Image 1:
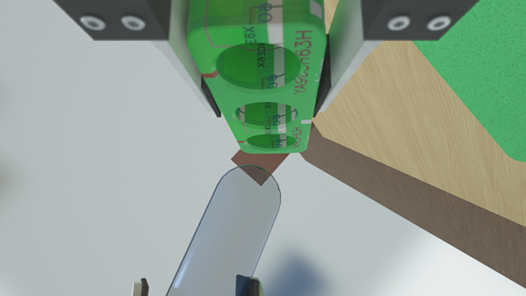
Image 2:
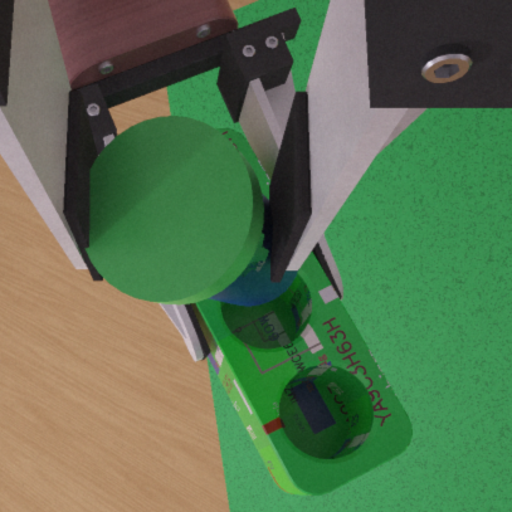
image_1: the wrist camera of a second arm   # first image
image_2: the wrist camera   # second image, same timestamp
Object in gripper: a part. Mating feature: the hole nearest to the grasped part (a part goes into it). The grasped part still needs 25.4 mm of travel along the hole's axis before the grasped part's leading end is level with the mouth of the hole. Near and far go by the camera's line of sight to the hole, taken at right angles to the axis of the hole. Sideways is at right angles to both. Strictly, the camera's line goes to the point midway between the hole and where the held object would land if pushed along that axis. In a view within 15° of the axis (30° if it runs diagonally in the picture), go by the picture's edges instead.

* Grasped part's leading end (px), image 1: (260, 168)
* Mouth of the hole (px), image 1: (266, 117)
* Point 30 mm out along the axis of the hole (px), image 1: (266, 182)
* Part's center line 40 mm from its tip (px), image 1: (219, 264)
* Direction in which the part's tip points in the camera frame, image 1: [0.39, -0.89, 0.23]
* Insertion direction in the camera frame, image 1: [0.01, -0.96, 0.30]
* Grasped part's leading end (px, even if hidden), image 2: (260, 260)
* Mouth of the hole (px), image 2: (266, 303)
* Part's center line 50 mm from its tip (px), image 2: (204, 231)
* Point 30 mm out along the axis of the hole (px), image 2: (280, 273)
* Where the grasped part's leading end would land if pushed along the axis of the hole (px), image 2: (251, 286)
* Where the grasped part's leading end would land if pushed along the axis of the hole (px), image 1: (261, 111)
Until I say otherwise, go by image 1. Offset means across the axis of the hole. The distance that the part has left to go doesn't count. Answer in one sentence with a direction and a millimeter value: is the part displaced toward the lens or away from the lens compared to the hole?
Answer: It is displaced 7 mm toward the lens.
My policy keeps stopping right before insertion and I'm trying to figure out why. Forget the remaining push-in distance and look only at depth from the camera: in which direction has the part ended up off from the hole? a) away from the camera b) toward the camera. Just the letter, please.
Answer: b
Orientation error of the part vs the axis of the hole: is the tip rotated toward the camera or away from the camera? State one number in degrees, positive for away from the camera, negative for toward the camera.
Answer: -3
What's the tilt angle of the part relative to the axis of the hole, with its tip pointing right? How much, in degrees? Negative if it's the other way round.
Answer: +22
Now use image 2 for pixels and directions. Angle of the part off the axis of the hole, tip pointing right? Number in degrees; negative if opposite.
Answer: +14
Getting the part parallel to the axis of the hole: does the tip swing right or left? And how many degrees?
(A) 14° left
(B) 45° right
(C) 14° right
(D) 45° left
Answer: A
